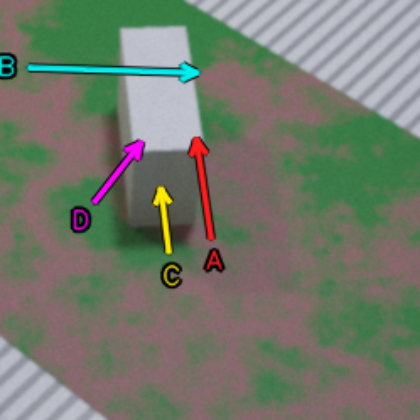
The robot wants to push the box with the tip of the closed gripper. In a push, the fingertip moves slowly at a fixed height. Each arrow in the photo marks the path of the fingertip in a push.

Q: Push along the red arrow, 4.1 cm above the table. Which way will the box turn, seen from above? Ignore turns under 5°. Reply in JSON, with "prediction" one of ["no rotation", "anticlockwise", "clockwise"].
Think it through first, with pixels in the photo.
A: The push goes from [211, 237] to [196, 139].
In the photo, it goes mostly up.
The center of mass is at [157, 126]. Projected to the push's height, it's at [159, 101].
The push's line passes right of the center of mass.
Pushing up, right of the center of mass, turns it counterclockwise.
Answer: {"prediction": "anticlockwise"}
